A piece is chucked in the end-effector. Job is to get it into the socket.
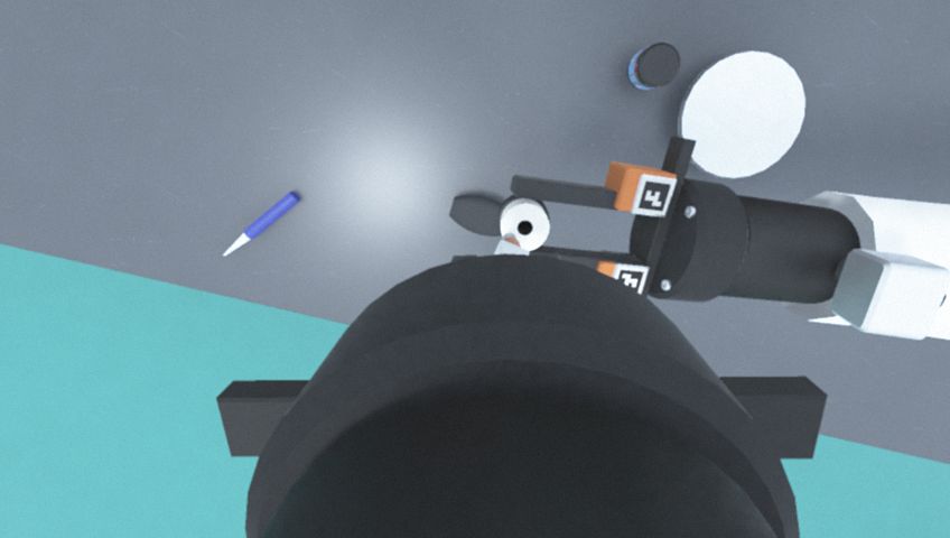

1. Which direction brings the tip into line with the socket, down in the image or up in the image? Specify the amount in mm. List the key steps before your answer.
Tip at (509, 238), socket at (525, 227)
Gap along the axis ≈ 4.9 mm
Pushed straight in, it lands at (509, 236)
Its miss has a component of 8.6 px down in the image
Scale that way ≈ 2.36 px/mm
Offset = 8.6 / 2.36 = 3.6 mm
Final answer: 3.6 mm up
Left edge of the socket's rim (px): (517, 227)
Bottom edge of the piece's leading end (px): (509, 245)
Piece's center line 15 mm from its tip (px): (509, 247)
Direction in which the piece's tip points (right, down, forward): [0.06, -0.29, 0.96]
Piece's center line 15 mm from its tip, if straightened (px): (509, 247)
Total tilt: 0°
